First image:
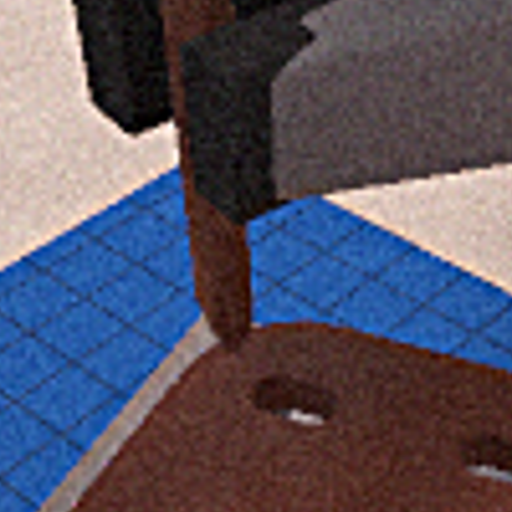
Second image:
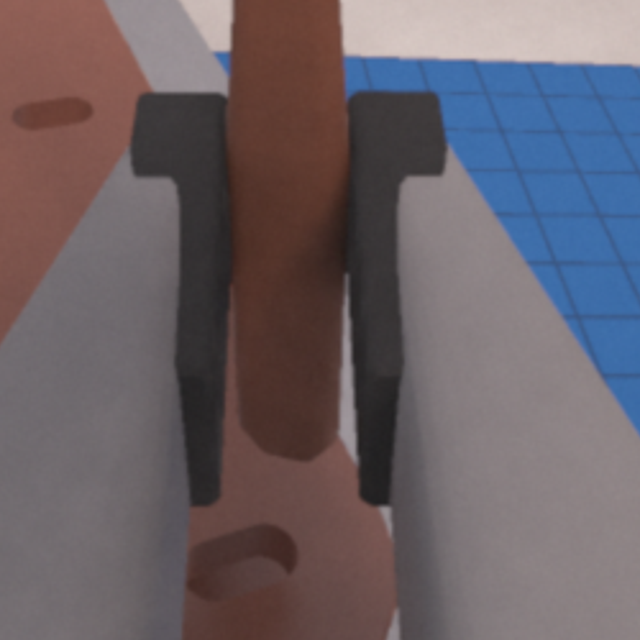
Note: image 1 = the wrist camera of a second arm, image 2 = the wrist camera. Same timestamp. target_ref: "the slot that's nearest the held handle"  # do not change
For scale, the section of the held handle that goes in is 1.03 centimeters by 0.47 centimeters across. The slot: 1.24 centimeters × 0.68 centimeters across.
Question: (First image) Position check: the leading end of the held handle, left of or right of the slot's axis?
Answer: Left
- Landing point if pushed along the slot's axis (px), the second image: [276, 516]

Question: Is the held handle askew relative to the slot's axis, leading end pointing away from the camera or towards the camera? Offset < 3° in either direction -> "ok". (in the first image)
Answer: Away

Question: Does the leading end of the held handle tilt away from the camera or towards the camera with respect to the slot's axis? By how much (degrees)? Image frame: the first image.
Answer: 4° away
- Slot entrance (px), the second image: [240, 561]

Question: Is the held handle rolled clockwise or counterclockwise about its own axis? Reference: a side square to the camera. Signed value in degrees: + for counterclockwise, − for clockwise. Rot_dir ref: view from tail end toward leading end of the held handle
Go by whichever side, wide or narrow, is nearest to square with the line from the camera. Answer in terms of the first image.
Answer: 19
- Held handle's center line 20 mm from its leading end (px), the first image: [214, 196]
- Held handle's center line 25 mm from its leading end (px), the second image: [287, 280]
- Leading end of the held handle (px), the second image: [288, 446]
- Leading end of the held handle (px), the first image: [227, 335]

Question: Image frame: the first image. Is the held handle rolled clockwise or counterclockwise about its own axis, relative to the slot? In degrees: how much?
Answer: 38° clockwise

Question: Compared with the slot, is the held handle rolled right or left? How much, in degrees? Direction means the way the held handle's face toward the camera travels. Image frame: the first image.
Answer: 38° left

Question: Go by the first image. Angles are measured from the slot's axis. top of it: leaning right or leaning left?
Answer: right

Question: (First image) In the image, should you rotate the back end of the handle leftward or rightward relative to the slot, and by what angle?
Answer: Leftward, 6°
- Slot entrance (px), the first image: [294, 399]
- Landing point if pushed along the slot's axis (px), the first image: [244, 406]
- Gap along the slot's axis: 11.9 mm

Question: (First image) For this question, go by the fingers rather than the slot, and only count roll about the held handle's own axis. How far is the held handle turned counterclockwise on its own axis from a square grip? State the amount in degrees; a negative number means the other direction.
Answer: -15
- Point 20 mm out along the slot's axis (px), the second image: [259, 438]

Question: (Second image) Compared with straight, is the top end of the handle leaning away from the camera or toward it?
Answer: Toward

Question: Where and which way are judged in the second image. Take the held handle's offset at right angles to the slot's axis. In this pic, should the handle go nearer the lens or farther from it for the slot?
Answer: Nearer

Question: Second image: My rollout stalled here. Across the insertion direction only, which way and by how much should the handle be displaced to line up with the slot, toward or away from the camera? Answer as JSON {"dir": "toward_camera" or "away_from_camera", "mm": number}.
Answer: {"dir": "toward_camera", "mm": 5.9}
